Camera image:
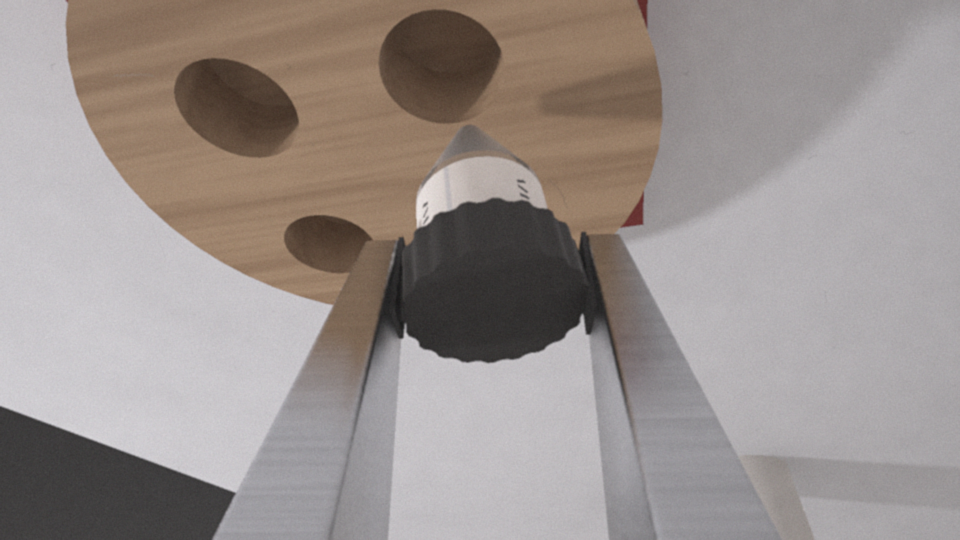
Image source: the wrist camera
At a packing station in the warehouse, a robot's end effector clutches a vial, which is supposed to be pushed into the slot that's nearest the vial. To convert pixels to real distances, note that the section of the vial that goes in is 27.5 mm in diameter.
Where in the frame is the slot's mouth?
[442, 71]
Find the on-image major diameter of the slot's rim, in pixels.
127 px
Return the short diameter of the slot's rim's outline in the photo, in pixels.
112 px
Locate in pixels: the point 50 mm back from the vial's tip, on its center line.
[493, 292]
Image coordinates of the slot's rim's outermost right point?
[504, 77]
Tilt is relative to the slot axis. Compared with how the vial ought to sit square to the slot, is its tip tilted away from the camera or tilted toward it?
Away from the camera
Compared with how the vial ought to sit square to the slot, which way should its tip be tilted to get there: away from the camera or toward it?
Toward it
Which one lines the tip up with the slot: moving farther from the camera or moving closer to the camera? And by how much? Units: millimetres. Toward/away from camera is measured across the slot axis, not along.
Closer, 11 mm
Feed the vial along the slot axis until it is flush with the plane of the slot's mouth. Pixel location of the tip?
[470, 112]
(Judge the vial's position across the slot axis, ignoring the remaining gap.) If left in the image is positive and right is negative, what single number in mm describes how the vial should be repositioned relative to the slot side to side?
+8 mm
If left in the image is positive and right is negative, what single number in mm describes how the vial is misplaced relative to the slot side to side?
-8 mm
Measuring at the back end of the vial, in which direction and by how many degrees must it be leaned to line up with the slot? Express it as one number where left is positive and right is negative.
+6°
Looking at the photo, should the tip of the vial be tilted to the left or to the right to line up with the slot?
To the right.
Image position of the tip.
[469, 136]
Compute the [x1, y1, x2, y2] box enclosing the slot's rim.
[378, 9, 504, 123]
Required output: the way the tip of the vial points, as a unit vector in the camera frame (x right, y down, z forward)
[-0.11, -0.74, 0.66]
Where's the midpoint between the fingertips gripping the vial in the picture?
[492, 250]
